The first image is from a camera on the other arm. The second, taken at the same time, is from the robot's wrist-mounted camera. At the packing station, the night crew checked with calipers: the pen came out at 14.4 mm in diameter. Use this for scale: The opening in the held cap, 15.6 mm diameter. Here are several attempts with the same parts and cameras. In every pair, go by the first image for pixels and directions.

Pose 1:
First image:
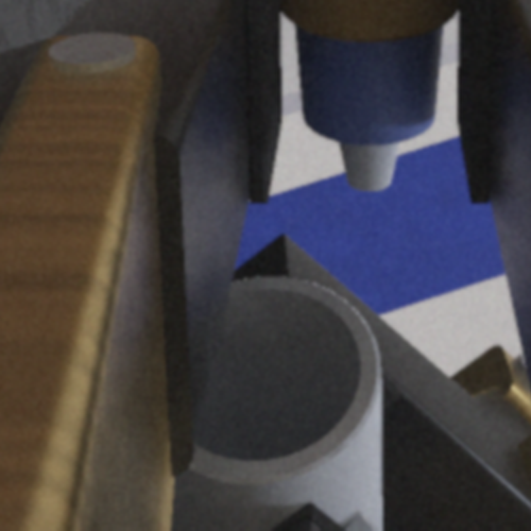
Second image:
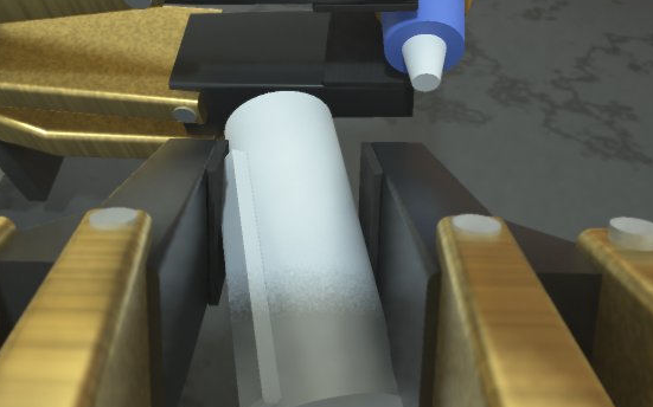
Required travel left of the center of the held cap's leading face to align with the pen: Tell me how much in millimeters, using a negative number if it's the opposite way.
-10
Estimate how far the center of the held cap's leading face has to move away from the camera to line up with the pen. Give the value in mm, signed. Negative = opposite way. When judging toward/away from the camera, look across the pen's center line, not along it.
24
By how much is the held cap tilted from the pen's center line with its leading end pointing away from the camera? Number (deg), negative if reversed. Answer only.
-14
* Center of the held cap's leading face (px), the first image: (262, 368)

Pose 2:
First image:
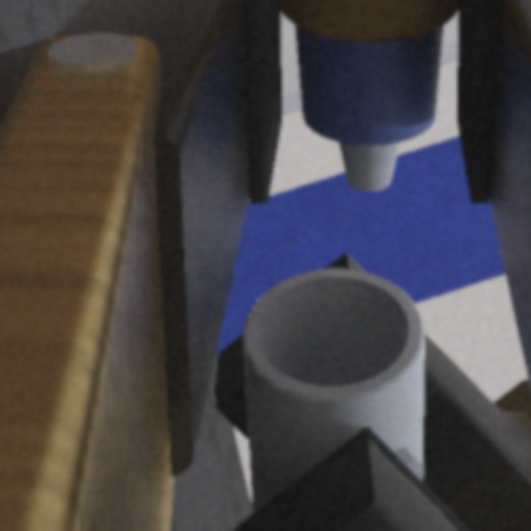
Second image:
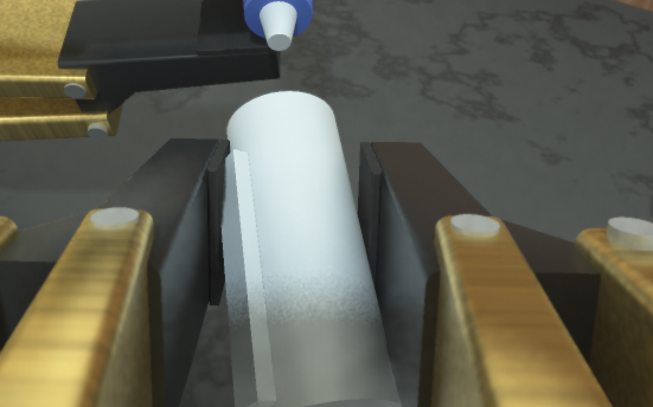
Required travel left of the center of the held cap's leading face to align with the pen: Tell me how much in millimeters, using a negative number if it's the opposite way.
-4
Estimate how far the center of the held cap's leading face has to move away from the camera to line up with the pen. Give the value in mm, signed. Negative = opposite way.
0
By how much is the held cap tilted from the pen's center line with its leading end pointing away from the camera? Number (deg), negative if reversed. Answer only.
-6
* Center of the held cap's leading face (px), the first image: (333, 328)

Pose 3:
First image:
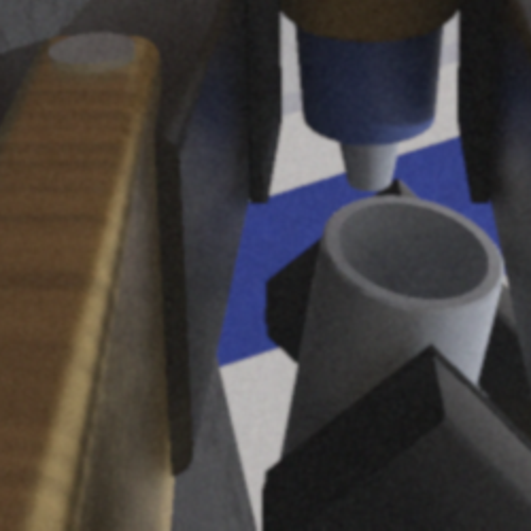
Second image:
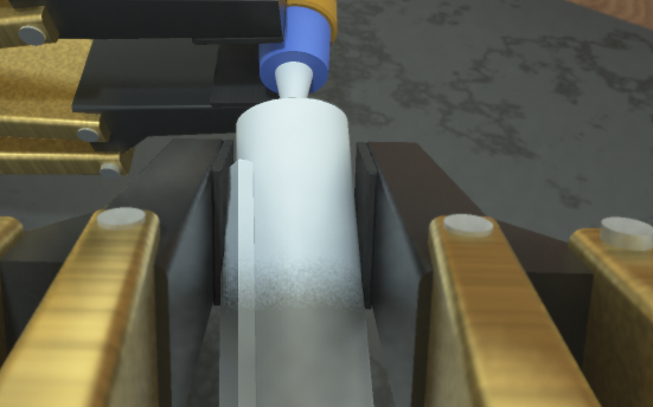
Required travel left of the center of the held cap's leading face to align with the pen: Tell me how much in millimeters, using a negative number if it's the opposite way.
5
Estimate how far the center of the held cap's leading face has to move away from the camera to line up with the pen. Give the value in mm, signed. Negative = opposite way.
0
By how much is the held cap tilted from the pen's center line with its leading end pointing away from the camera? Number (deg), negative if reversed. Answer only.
-2
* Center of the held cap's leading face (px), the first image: (413, 248)

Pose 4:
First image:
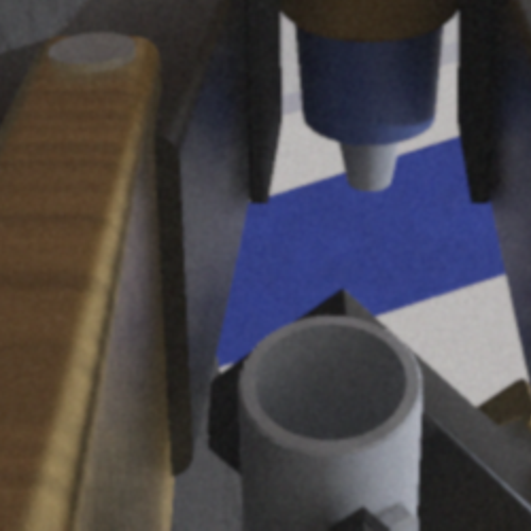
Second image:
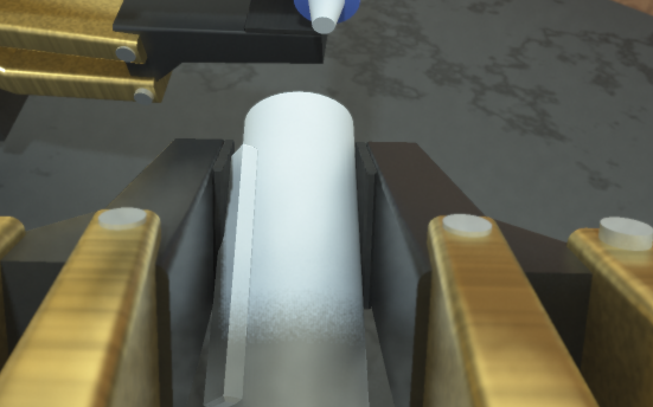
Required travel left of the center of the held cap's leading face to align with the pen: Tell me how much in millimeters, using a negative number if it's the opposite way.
-4
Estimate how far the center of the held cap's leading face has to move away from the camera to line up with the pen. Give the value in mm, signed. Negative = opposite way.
3
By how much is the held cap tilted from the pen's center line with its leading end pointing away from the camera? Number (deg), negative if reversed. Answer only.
-5
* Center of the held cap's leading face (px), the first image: (330, 378)
